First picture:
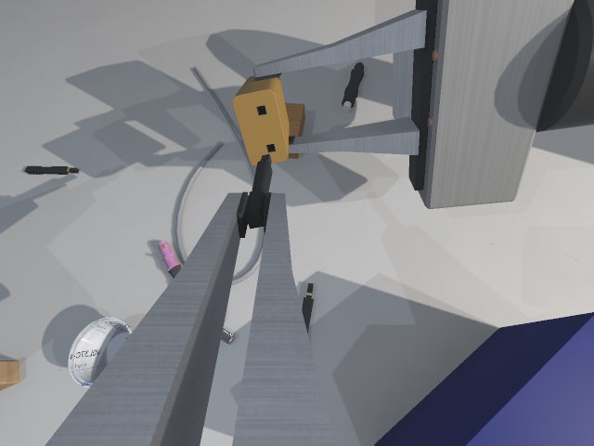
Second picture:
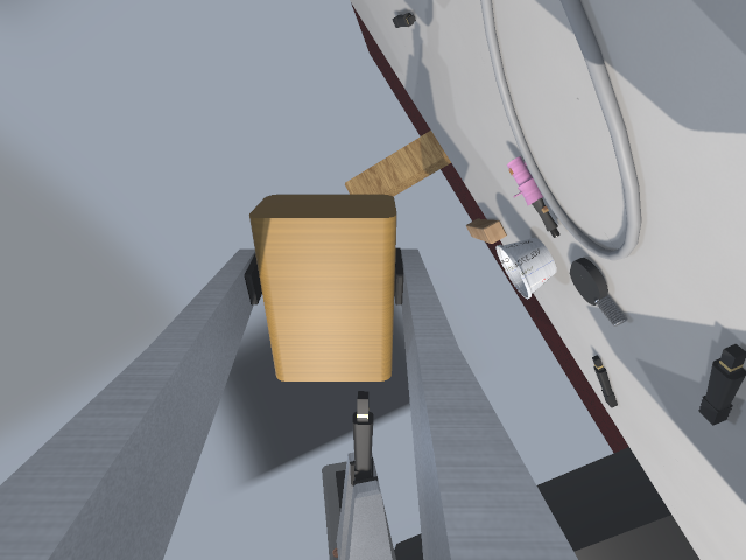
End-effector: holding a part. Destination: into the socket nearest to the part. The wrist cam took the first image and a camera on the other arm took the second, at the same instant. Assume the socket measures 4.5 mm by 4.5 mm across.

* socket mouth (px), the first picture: (270, 148)
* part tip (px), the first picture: (266, 158)
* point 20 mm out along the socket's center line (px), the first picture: (268, 163)
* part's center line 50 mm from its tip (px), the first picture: (256, 210)
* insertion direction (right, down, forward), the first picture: [-0.01, -0.58, 0.81]
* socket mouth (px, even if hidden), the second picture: (365, 364)
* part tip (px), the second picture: (363, 394)
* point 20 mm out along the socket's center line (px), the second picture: (365, 405)
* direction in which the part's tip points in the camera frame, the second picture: [0.01, -0.88, -0.48]
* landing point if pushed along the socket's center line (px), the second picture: (362, 362)
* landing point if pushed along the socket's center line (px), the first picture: (268, 146)
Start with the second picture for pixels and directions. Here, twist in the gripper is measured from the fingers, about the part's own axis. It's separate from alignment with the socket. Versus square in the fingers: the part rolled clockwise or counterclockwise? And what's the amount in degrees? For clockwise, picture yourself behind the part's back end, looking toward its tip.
Hard to tell from this view: probably between 4 deg clockwise and 28 deg counterclockwise. I'd look again from closer, or from another side.
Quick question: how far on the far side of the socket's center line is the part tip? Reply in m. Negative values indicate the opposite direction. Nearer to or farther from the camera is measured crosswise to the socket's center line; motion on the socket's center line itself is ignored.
0.0010
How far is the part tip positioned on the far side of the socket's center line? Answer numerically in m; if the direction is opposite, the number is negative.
0.0010
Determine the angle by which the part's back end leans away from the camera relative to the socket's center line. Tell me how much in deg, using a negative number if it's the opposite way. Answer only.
0
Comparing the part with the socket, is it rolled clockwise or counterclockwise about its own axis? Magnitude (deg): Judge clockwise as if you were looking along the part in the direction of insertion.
Can't tell exactly from this view: probably between 17 deg clockwise and 16 deg counterclockwise. I'd look again from closer, or from another side.
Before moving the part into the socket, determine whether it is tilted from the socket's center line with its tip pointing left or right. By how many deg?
right, 1 deg
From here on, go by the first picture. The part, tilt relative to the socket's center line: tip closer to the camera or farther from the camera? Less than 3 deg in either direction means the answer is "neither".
neither
